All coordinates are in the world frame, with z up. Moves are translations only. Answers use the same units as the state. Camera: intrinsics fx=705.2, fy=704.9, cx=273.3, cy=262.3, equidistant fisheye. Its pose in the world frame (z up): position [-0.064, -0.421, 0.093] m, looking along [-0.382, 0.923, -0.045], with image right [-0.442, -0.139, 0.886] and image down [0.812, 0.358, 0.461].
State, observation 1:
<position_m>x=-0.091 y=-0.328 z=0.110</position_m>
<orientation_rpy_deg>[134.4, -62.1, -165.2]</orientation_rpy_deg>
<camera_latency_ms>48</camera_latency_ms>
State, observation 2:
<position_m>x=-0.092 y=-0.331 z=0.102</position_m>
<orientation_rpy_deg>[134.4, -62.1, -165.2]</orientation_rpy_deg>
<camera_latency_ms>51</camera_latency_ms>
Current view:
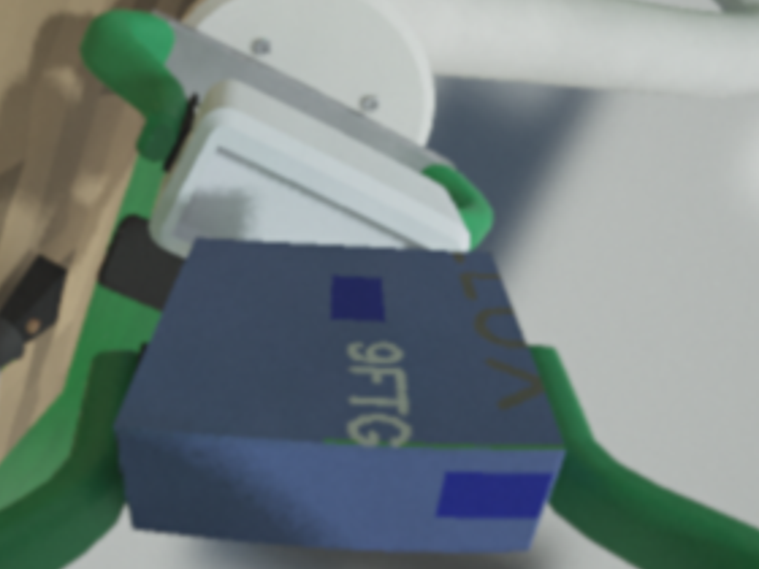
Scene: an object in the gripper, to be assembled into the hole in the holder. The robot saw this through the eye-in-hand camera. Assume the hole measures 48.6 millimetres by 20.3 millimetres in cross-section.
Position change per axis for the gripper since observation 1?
x=-0.001 y=-0.003 z=-0.008
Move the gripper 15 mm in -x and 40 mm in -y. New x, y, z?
x=-0.107 y=-0.371 z=0.102
